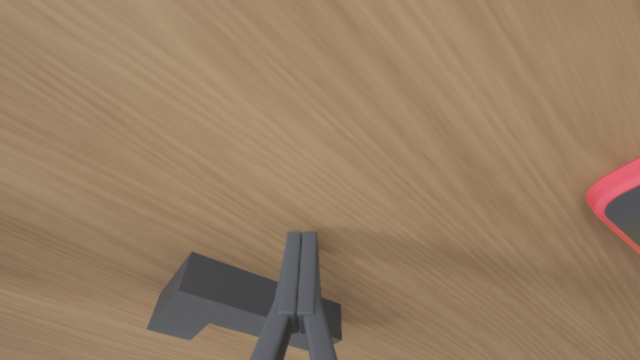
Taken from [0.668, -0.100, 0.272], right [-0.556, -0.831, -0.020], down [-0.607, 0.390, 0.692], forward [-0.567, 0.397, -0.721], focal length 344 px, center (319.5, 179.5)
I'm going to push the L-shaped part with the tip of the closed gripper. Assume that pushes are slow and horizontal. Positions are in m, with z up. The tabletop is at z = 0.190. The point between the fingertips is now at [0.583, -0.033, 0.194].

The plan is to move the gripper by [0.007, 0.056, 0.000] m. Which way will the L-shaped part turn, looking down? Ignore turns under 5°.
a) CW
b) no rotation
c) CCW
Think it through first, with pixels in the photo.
The push goes from [303, 243] to [189, 276].
In the photo, it goes mostly left.
The center of mass is at [242, 307]. Projected to the push's height, it's at [243, 297].
The push's line passes above the center of mass.
Pushing left, above the center of mass, turns it counterclockwise.
Answer: c
